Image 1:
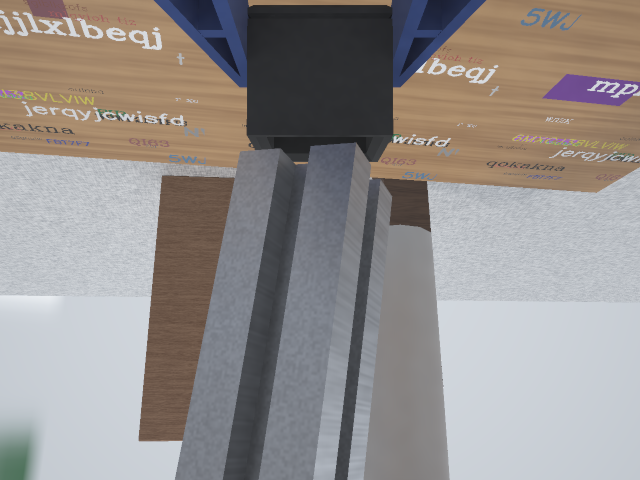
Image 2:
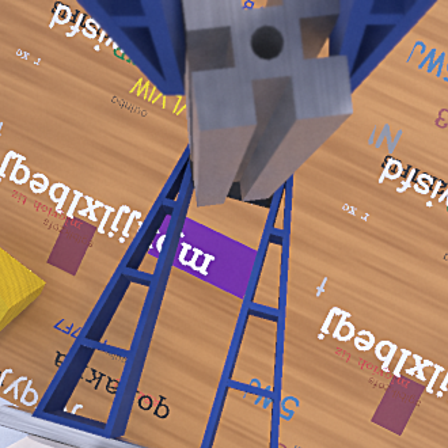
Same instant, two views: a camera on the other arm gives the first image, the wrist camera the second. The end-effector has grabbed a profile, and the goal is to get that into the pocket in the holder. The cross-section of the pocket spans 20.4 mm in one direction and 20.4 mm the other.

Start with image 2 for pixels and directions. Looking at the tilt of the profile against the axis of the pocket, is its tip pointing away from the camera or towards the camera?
Away
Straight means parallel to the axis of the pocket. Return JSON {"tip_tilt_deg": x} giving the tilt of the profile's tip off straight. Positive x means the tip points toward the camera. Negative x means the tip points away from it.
{"tip_tilt_deg": -17}
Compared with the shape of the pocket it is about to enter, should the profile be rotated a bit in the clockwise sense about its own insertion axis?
Yes
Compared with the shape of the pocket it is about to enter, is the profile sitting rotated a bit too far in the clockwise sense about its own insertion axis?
No
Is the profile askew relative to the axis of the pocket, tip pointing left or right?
Left
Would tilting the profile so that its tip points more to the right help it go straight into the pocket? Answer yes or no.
yes
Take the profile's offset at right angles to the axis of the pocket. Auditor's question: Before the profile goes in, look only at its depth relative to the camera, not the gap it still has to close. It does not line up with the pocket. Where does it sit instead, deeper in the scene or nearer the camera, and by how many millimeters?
Nearer the camera, 15.6 mm
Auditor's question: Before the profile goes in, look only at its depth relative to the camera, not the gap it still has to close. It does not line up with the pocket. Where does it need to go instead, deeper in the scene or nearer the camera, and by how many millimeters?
Deeper in the scene, 15.6 mm
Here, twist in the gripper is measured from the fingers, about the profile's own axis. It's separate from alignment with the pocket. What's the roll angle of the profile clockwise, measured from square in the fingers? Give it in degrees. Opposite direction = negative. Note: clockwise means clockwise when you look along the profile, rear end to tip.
-7
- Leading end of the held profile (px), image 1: (319, 175)
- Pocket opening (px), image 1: (320, 150)
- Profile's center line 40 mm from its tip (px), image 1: (283, 419)
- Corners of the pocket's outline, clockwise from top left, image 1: (264, 138), (375, 138), (366, 159), (273, 159)
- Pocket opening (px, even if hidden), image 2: (244, 128)
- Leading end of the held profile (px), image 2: (228, 166)
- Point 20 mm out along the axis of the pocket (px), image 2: (244, 91)
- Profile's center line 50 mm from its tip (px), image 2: (239, 132)
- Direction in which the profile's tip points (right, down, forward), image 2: [-0.06, -0.07, 1.00]
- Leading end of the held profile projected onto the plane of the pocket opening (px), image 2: (228, 177)
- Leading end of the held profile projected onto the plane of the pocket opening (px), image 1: (319, 130)
